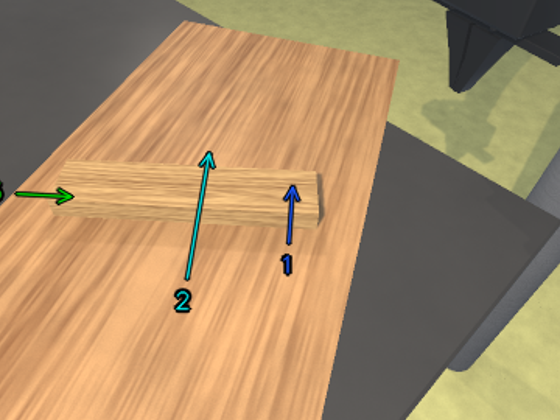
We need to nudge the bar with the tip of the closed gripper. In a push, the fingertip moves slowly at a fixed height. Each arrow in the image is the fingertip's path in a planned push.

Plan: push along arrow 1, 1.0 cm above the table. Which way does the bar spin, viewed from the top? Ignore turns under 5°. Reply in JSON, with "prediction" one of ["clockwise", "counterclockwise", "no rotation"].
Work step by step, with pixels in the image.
The push goes from (288, 243) to (292, 187).
In the image, it goes mostly up.
The center of mass is at (187, 193).
The push's line passes right of the center of mass.
Pushing up, right of the center of mass, turns it counterclockwise.
Answer: {"prediction": "counterclockwise"}
